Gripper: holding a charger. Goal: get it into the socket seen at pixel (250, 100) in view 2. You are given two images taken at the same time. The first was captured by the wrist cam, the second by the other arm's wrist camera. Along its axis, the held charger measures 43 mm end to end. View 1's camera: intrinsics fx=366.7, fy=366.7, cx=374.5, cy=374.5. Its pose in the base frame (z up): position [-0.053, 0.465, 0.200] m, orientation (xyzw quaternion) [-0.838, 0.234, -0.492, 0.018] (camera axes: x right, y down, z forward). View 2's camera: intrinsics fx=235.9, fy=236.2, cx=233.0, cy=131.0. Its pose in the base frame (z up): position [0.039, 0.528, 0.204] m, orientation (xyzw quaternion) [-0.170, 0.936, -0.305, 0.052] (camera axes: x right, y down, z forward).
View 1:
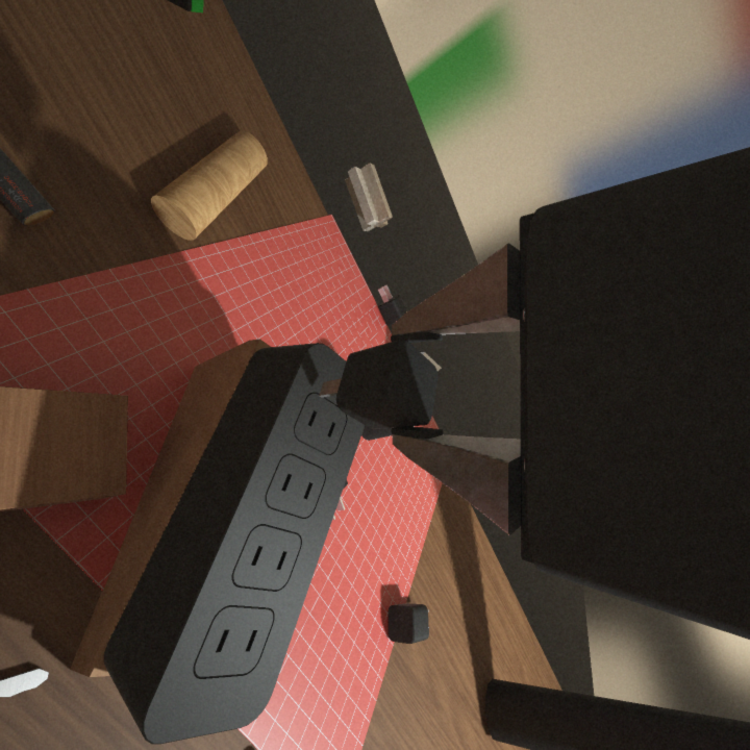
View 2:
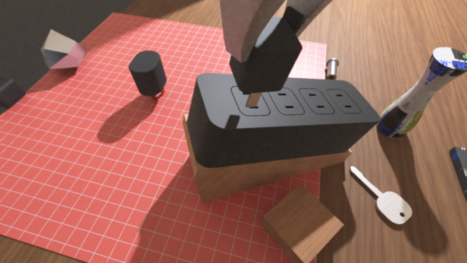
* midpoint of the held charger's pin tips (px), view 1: (332, 396)
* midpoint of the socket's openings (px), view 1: (322, 424)
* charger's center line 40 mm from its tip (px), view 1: (409, 383)
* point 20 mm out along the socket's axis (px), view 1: (354, 428)
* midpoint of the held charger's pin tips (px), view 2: (247, 98)
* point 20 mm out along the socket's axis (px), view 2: (261, 75)
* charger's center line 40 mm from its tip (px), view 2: (268, 38)
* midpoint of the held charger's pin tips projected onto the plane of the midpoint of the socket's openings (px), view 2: (241, 110)
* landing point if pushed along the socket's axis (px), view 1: (316, 395)
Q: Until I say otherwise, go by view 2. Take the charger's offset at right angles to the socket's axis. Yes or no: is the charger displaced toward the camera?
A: Yes
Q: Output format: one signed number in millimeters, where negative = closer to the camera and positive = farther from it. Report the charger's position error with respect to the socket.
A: -13
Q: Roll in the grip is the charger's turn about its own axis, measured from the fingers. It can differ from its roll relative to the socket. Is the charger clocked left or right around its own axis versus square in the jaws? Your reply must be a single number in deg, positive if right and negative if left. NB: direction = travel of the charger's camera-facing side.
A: -29.1
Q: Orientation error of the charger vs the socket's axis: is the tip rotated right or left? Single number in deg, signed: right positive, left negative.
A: 3.2
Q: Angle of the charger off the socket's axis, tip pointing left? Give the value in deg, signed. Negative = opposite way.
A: -3.2
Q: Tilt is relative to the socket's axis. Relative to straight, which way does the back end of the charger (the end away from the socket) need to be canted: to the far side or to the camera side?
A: Far side
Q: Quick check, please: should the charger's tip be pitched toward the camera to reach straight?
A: Yes
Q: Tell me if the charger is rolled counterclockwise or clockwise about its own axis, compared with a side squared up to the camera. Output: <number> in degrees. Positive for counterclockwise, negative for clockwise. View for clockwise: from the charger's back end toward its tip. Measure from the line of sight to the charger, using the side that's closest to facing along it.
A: 32.3
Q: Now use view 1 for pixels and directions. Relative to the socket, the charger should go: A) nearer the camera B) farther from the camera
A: B
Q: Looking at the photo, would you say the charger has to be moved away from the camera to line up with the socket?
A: Yes
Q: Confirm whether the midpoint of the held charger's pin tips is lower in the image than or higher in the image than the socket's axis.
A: higher
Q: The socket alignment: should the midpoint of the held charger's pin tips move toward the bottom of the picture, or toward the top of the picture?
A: down
